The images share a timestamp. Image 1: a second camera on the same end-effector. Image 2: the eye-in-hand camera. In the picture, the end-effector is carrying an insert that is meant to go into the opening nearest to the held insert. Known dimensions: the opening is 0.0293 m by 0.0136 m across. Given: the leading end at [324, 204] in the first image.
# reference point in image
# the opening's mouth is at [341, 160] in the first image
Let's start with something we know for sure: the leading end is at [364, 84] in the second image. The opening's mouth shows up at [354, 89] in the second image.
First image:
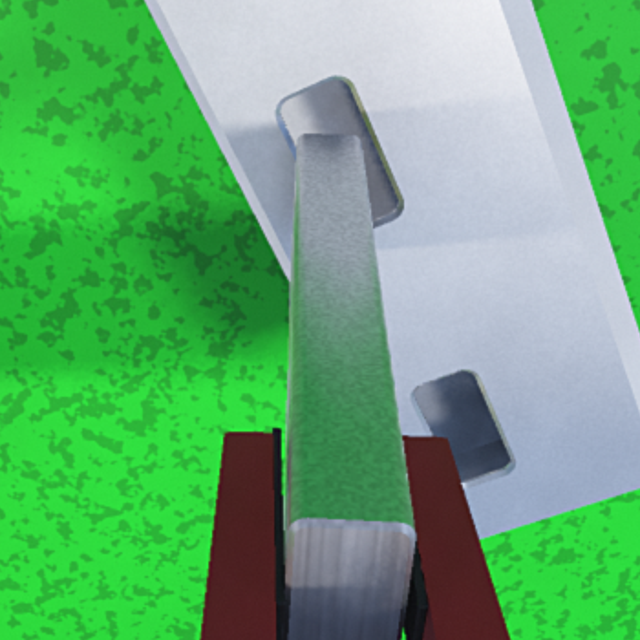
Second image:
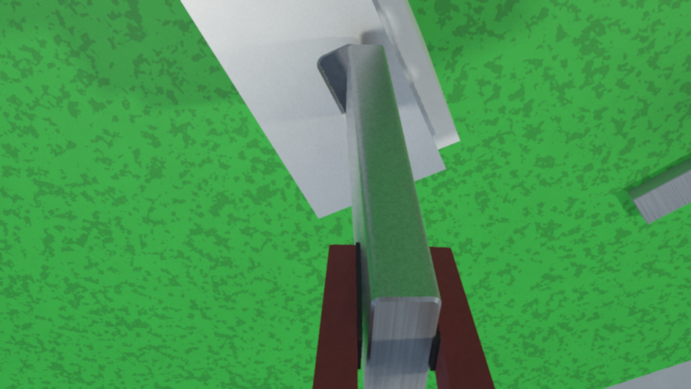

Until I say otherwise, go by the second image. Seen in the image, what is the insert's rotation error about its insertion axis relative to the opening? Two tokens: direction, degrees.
clockwise 27
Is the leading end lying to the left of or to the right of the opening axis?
right
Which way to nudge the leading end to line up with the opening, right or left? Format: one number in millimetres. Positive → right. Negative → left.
-3.6
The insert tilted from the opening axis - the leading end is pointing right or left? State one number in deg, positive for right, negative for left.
-1
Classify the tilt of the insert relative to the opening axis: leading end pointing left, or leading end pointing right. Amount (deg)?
left, 1°
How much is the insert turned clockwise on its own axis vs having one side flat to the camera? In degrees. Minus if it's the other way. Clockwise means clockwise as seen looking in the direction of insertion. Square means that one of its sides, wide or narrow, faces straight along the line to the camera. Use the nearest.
10
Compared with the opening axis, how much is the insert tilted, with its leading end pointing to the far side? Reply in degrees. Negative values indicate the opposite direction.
-2
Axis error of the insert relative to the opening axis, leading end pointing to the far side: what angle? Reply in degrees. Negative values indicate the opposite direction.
-2
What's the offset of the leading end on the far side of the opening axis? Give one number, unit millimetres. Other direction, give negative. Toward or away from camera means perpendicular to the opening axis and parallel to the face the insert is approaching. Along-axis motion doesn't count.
-5.2
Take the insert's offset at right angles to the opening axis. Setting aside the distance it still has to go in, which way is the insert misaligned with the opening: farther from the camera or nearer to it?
Nearer
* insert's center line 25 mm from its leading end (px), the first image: [327, 263]
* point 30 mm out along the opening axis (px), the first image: [350, 230]
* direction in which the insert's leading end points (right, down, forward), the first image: [0.04, -0.50, 0.86]
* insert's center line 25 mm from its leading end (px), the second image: [369, 122]
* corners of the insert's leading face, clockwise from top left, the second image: [349, 45], [383, 45], [377, 119], [347, 119]
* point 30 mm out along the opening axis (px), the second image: [356, 132]
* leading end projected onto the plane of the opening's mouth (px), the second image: [363, 74]
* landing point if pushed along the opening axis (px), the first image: [323, 187]
